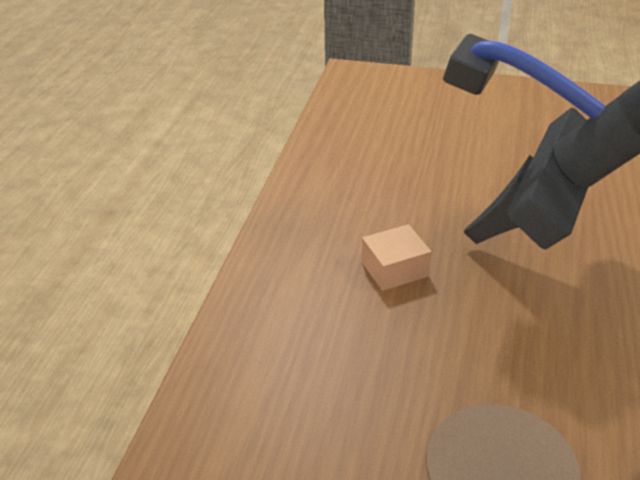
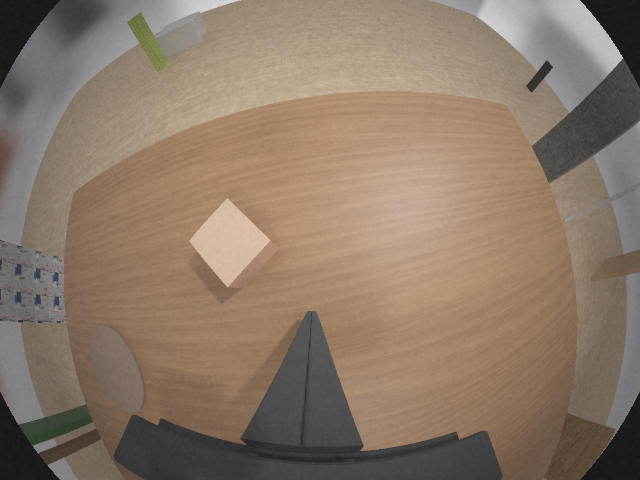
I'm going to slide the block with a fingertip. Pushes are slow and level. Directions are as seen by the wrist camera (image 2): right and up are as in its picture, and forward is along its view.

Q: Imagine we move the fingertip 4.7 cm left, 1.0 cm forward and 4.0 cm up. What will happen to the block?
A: It slides along with almost no turn.

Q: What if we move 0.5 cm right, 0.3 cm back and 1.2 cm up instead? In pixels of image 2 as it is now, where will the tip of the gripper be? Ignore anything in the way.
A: (319, 303)

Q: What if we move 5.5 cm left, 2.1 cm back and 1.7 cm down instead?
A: (228, 349)
